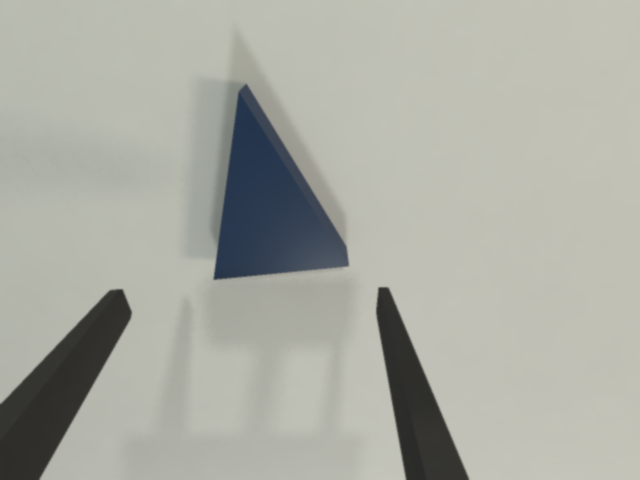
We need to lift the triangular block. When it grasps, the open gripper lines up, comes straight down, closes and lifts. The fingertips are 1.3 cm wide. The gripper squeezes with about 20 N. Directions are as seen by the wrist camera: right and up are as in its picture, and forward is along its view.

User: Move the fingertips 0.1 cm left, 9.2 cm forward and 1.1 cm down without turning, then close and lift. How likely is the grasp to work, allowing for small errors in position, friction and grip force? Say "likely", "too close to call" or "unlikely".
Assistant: unlikely

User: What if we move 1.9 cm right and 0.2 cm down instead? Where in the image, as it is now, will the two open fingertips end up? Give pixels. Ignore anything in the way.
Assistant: [186, 307] and [436, 305]

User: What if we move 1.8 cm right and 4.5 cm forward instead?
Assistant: [220, 283] and [399, 282]

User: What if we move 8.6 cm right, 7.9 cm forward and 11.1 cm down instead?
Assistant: [360, 478] and [509, 476]

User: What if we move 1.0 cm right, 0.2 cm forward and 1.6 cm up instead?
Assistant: [161, 251] and [405, 249]

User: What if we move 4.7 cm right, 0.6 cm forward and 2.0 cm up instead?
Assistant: [274, 241] and [512, 239]

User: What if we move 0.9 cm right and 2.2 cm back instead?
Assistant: [115, 315] and [423, 312]

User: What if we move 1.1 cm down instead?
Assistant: [127, 334] and [377, 332]

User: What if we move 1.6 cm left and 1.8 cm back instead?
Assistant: [36, 311] and [330, 309]
